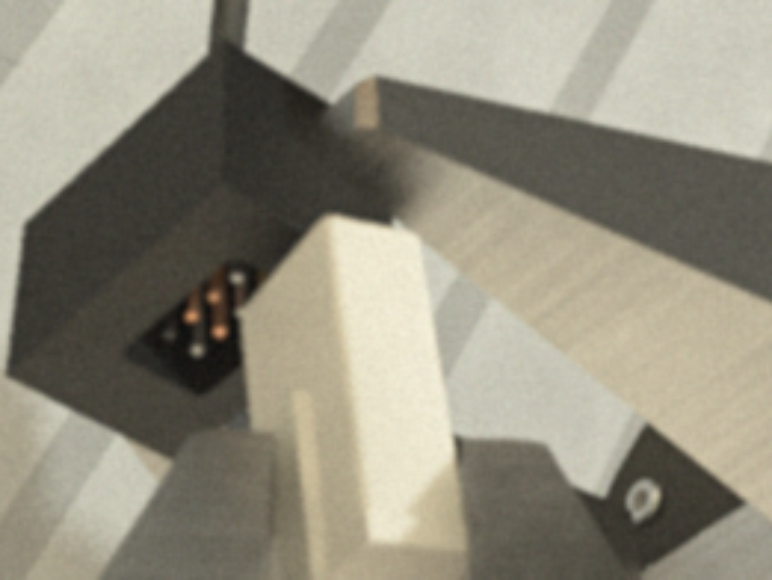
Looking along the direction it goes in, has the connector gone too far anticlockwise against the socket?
Yes
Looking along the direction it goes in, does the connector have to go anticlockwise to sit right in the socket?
No
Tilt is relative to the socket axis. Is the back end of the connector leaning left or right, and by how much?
Right, 5°
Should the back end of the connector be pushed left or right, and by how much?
Left, 5°
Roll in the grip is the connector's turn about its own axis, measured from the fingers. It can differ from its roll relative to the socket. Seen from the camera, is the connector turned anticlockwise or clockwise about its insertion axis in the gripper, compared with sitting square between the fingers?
Clockwise
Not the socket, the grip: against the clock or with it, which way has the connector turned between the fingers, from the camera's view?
with
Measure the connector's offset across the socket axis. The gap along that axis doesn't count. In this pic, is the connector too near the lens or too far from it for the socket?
Too near
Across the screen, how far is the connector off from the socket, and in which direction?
9 mm to the right
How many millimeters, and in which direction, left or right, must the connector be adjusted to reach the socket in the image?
9 mm, left
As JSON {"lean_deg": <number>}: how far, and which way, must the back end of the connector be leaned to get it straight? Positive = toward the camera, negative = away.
{"lean_deg": 10}
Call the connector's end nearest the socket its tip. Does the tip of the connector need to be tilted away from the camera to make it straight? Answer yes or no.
yes
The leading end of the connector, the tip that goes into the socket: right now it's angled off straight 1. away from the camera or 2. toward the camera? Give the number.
2
